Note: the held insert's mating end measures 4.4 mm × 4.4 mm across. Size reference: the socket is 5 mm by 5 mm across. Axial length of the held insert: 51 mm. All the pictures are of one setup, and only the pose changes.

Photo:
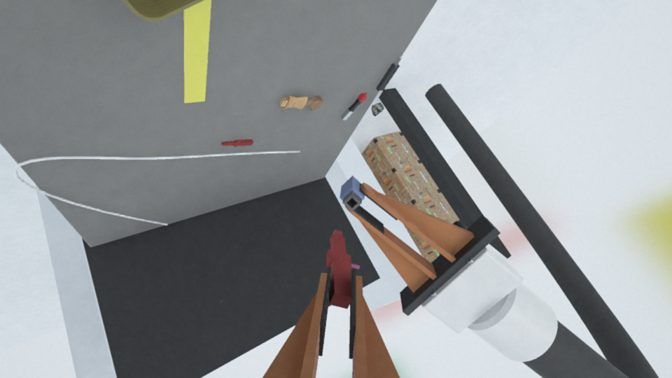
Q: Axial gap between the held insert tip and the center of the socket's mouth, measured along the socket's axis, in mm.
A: 27.1 mm

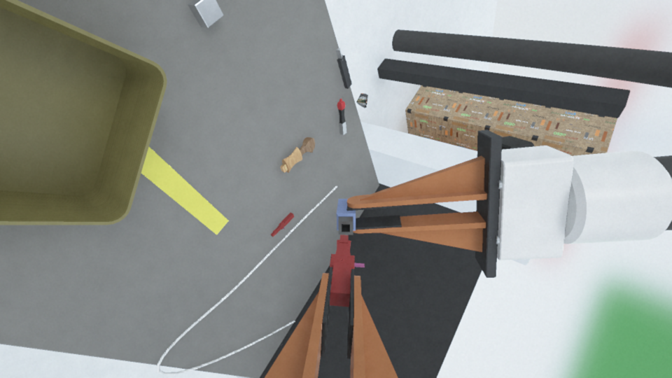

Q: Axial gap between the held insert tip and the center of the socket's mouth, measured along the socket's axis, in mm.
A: 9.9 mm

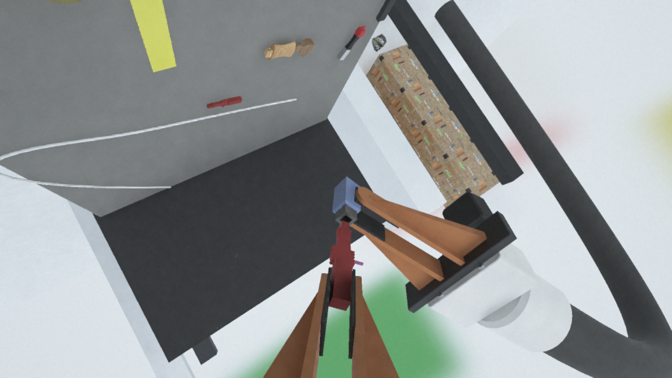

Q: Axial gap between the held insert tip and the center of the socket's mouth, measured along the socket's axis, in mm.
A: 2.2 mm

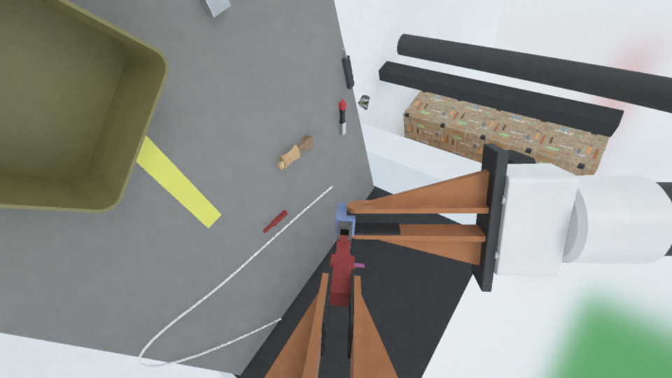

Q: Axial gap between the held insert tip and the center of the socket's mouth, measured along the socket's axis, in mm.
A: 6.1 mm

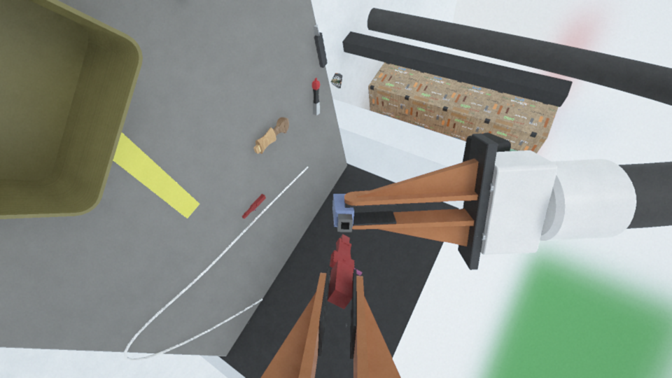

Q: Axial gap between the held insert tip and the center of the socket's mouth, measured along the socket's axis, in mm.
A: 13.0 mm
